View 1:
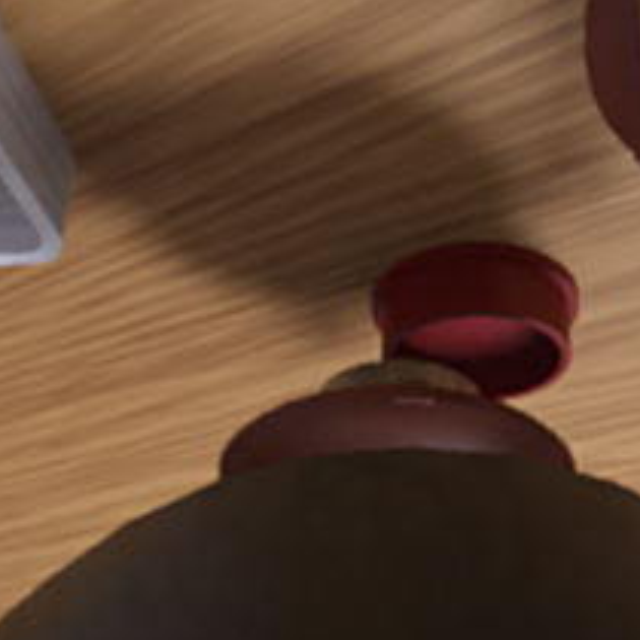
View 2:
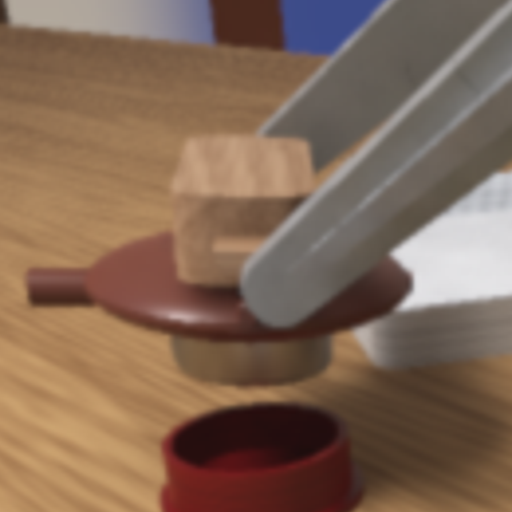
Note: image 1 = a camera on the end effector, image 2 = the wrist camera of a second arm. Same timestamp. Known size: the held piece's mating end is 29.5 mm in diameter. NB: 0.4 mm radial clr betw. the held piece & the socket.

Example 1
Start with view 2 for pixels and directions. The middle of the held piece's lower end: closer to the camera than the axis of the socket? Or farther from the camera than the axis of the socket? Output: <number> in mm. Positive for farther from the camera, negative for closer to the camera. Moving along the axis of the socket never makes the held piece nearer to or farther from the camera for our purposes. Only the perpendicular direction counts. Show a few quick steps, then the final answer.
View 2: leading end at (254, 361), socket at (255, 436)
View 1: leading end at (399, 404), socket at (475, 362)
Let g be the gap along the axis, d the offset away from view 2's camera, and s the offset to the right in view 2
s ≈ 1.4 mm
In view 2 it looks 13.7 mm out along the axis: 0.92 g + 0.38 d = 13.7
In view 1 it looks -13.2 mm across the axis (right is positive): -0.99 d + 0.1 s = -13.2
Solving: g = 9.3 mm, d = 13.5 mm
Answer: 13.5
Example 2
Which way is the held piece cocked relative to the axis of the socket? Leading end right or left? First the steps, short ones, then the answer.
Leading end at (254, 361)
30 mm back along its center line: (247, 194)
If it were straight, that would be at (233, 195)
The difference has a component of 14.4 px right
At about 5.82 px/mm, that's 14.4 / 5.82 = 2.5 mm
Its rear end leans asin(2.5 / 30) = 5° that way, so its leading end points left
Answer: Left
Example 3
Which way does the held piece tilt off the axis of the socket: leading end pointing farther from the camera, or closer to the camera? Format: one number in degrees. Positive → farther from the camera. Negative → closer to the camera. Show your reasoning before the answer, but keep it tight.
If it were straight, the held piece would be seen about 71° from end-on
It's seen about 71° from end-on
Its rear end leans 71 - 71 = 0°
Answer: 0
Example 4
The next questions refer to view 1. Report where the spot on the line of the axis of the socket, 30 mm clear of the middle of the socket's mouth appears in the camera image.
(479, 524)
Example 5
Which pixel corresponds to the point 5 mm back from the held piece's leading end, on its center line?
(399, 430)
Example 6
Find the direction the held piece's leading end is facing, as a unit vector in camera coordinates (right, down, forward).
[0.00, -0.89, 0.46]
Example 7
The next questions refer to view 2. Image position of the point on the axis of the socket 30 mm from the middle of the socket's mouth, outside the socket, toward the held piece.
(233, 269)
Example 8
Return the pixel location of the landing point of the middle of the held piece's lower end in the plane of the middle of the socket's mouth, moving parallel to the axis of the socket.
(259, 408)
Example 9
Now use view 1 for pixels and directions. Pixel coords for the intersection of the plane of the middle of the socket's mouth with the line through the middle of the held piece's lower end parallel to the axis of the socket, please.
(400, 356)
